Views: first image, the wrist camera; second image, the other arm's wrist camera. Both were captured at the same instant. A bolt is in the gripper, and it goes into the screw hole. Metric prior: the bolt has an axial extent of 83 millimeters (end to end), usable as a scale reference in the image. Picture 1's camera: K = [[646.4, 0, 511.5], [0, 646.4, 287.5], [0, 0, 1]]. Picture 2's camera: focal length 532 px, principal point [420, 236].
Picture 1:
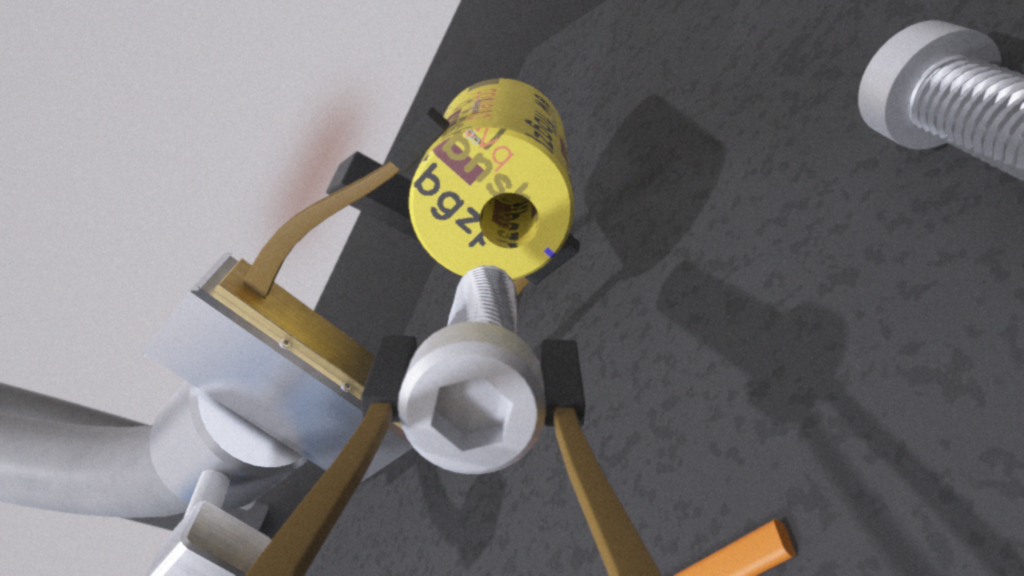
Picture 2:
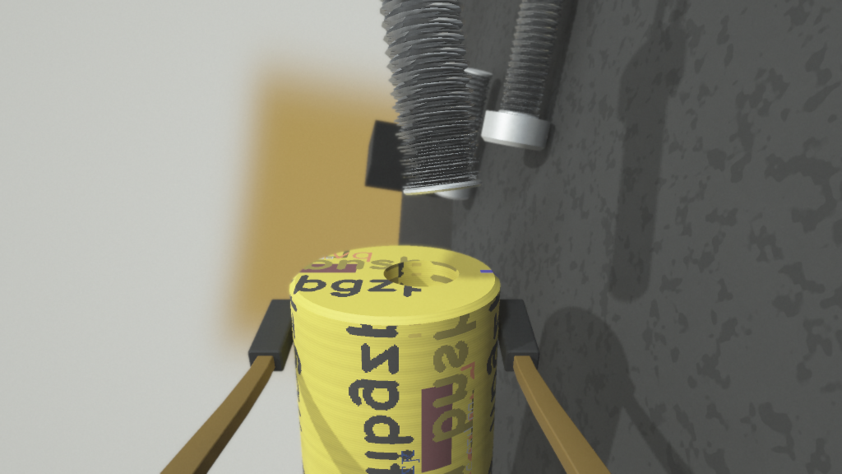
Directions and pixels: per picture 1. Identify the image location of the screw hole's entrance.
[509, 221]

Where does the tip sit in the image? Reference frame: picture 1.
[487, 293]

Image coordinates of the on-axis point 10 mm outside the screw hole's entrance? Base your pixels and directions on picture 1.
[508, 232]

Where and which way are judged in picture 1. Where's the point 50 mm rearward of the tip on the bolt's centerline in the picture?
[479, 352]

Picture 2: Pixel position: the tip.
[443, 190]

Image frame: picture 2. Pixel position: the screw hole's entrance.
[421, 272]

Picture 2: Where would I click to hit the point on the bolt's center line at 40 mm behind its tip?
[423, 20]

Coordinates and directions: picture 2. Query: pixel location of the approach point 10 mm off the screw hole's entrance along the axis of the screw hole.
[421, 239]

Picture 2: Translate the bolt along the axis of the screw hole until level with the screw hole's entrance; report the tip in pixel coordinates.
[441, 292]

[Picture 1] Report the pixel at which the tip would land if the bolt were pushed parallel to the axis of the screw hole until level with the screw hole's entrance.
[492, 257]

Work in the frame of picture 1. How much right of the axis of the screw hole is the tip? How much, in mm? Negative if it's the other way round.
-5

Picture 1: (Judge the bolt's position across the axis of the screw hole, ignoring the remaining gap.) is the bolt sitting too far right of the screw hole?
no

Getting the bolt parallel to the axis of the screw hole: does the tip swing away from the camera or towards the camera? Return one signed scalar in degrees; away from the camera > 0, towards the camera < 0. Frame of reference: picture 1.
-12

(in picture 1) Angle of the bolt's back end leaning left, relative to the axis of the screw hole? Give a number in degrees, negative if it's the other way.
0

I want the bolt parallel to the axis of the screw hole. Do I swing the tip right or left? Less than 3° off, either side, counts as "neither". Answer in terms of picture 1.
neither

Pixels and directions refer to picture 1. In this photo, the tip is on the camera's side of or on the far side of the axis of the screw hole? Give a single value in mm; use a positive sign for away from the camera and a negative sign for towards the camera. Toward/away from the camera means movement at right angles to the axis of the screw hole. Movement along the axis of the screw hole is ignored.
15

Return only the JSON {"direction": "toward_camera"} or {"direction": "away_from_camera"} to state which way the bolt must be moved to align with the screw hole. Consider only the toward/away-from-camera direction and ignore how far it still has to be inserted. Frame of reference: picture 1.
{"direction": "toward_camera"}
